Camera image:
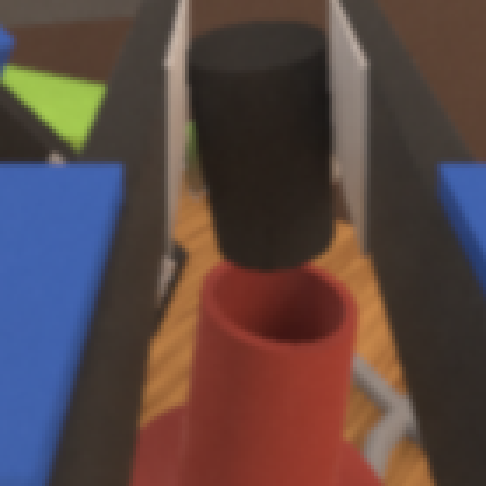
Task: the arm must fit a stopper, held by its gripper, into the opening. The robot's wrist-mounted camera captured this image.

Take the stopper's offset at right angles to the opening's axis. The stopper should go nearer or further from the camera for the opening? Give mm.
Further, 10.0 mm.
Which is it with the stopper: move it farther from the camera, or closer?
Move it farther from the camera, 10.0 mm.
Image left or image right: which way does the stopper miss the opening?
Image left
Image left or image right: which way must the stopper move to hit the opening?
Image right
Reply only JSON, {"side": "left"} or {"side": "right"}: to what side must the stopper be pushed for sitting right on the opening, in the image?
{"side": "right"}
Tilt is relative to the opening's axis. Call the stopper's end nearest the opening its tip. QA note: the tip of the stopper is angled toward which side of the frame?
Right
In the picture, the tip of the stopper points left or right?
right
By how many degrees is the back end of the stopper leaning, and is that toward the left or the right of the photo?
13.4°, toward the left.
